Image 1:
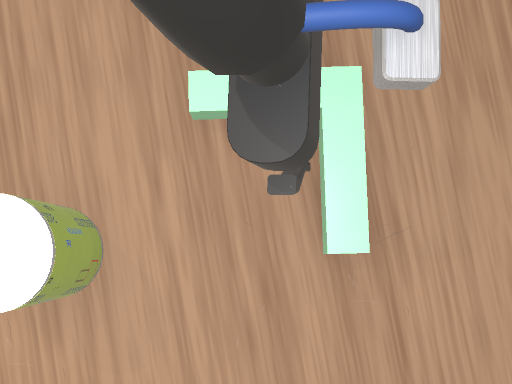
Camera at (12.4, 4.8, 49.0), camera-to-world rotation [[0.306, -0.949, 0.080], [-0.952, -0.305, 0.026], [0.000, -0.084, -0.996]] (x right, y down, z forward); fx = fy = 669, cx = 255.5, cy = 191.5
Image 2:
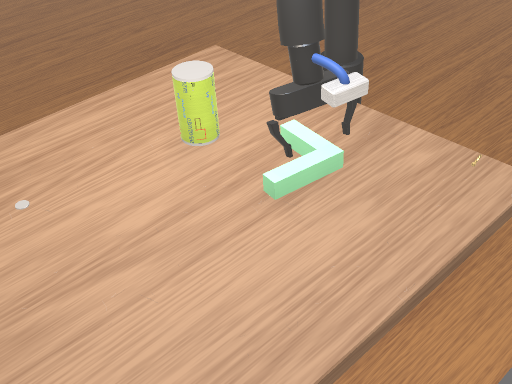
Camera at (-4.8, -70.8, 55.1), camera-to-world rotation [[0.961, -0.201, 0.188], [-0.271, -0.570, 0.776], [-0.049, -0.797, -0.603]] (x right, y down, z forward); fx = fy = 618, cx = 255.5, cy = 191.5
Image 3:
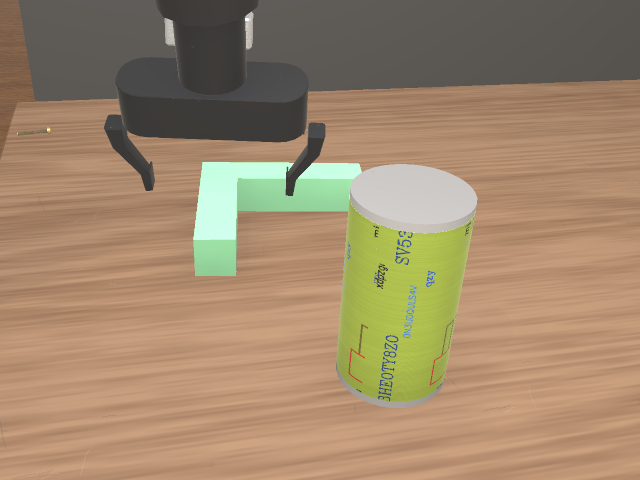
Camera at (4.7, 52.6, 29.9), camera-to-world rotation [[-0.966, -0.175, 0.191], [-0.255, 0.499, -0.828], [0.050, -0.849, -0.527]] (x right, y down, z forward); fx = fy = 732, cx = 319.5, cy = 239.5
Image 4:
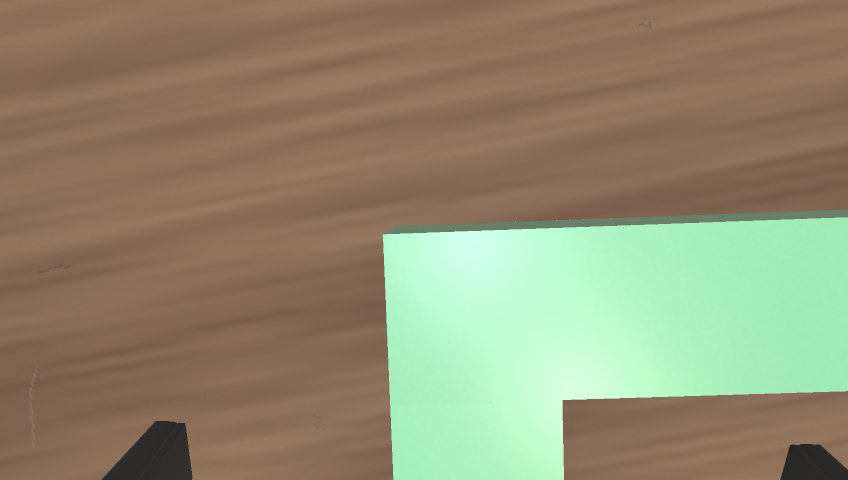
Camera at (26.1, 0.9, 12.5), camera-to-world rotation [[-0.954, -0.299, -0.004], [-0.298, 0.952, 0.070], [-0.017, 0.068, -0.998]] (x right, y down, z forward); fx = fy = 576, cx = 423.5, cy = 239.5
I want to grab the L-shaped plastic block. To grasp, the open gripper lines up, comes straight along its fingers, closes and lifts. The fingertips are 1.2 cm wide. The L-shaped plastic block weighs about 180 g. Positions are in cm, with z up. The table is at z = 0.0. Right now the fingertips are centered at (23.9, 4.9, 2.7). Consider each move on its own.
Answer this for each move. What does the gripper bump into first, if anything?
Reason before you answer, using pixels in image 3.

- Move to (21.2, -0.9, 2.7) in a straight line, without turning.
Path of the gripper's tip: (220, 188) to (275, 162)
Height above the table: 2.7 cm to 2.7 cm
After 1.3 cm, a finger hits the L-shaped plastic block at (297, 179).
Answer: The L-shaped plastic block

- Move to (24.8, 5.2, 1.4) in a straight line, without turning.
Path of the gripper's tip: (220, 188) to (209, 202)
Height above the table: 2.7 cm to 1.4 cm
Nothing is in the way.
Answer: Nothing

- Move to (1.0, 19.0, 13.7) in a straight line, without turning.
Path of the gripper's tip: (220, 188) to (551, 192)
Height above the table: 2.7 cm to 13.7 cm
After 22.5 cm, a finger hits the can at (354, 178).
Answer: The can
